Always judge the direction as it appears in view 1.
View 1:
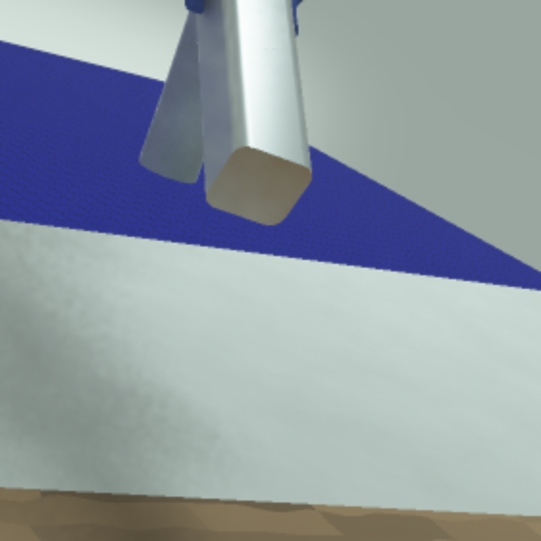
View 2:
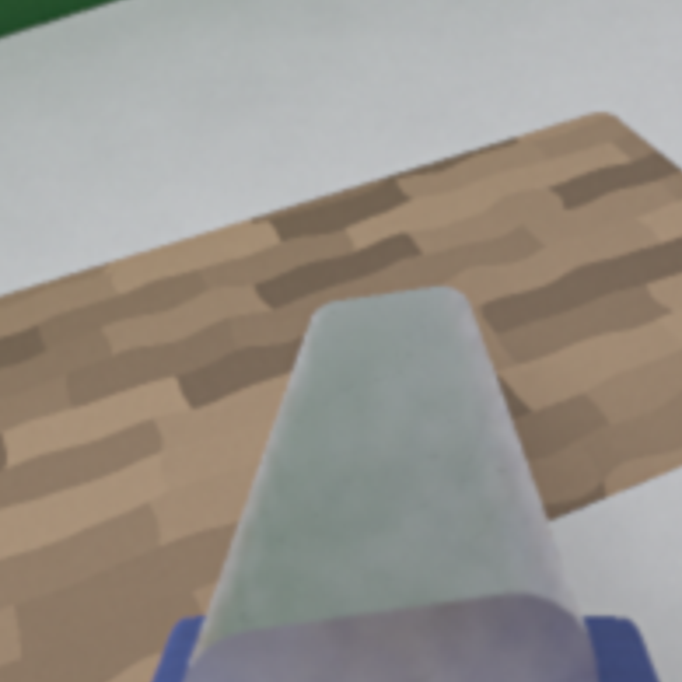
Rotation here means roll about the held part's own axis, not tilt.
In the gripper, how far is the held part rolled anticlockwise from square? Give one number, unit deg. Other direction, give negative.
-8

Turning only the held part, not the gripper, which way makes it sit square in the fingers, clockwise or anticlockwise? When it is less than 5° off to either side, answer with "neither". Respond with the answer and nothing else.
Anticlockwise
